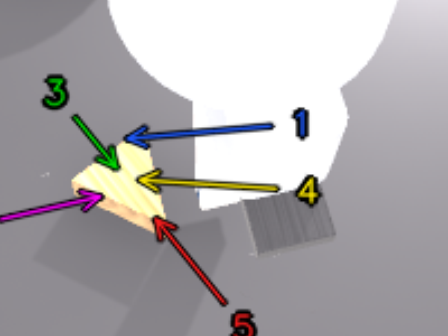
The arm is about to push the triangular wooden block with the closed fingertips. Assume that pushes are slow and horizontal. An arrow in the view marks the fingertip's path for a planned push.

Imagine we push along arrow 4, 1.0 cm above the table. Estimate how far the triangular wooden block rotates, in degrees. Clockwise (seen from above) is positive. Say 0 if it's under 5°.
0
